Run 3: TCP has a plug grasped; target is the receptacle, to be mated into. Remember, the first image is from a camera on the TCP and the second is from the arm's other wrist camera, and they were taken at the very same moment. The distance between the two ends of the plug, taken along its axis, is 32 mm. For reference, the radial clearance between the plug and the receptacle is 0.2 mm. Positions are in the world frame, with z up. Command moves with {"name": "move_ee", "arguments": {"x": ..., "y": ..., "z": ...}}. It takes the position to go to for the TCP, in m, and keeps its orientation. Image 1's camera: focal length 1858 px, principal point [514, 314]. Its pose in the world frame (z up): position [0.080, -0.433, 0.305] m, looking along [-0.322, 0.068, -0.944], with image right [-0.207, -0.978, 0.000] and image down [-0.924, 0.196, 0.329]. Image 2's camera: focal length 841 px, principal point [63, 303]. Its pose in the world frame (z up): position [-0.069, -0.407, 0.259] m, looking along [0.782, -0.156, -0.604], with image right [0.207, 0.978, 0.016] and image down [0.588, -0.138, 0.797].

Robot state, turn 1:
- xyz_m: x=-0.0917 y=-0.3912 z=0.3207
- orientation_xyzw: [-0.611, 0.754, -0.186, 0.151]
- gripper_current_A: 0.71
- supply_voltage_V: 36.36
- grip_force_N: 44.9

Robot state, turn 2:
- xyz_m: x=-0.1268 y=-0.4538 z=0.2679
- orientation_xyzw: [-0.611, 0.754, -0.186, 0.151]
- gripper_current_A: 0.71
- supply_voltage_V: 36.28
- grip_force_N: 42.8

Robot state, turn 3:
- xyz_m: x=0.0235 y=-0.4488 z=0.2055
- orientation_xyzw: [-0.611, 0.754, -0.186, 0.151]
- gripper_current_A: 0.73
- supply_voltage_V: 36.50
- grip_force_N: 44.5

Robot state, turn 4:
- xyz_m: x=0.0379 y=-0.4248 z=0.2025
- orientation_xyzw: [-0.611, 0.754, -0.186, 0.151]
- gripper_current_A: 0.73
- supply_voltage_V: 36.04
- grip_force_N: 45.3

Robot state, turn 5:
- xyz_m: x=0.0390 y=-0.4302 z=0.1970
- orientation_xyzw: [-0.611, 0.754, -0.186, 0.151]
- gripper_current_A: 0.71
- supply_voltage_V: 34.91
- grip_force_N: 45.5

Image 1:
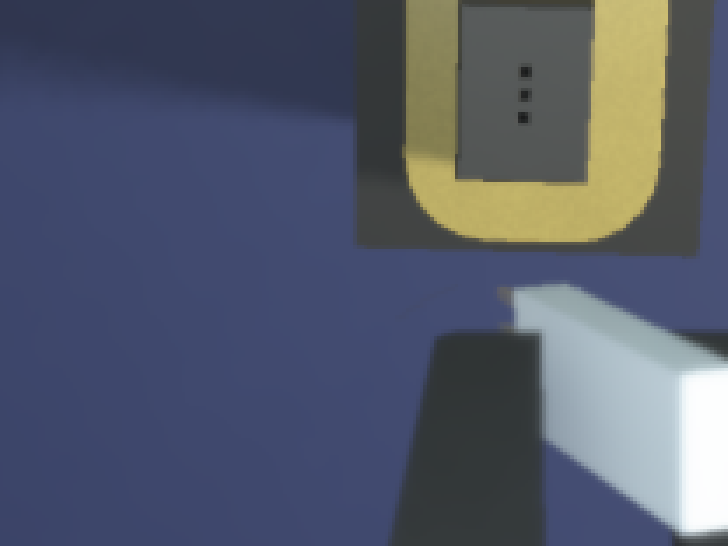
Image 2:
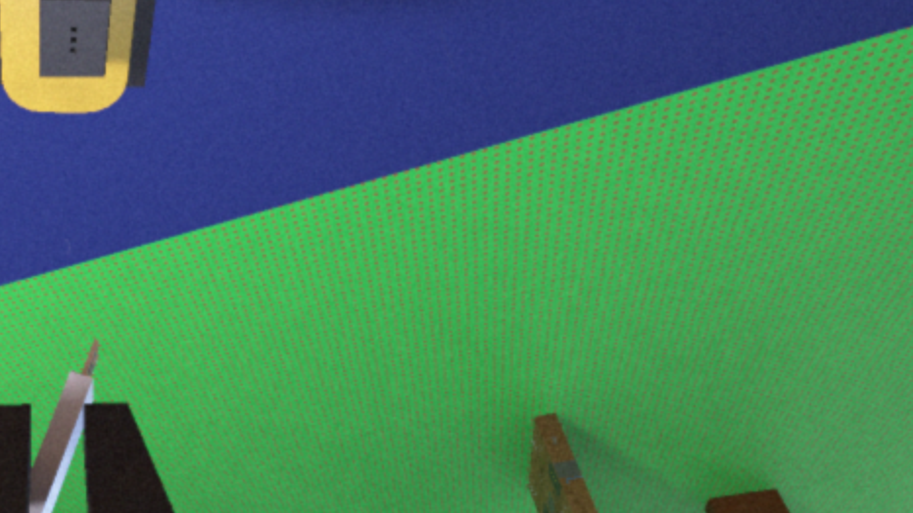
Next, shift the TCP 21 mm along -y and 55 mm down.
{"name": "move_ee", "arguments": {"x": 0.0390, "y": -0.4512, "z": 0.1420}}

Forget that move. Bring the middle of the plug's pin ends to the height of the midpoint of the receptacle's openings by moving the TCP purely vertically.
{"name": "move_ee", "arguments": {"x": 0.0390, "y": -0.4302, "z": 0.1197}}
